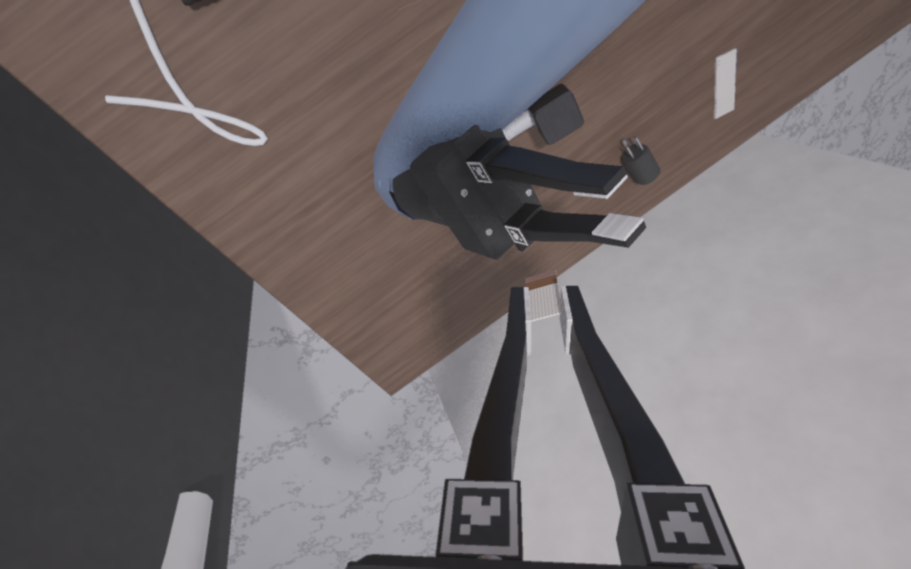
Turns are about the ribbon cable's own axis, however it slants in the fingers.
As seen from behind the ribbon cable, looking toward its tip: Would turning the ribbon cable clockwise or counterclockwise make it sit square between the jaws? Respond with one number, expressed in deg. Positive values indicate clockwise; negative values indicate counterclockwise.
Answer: 18
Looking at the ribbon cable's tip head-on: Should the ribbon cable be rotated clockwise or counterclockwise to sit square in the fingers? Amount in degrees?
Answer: 18° counterclockwise
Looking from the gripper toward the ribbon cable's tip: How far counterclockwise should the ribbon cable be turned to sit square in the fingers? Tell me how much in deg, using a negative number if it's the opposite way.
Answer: -18
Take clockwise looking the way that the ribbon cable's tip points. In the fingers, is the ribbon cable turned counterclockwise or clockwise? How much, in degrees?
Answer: 18° counterclockwise
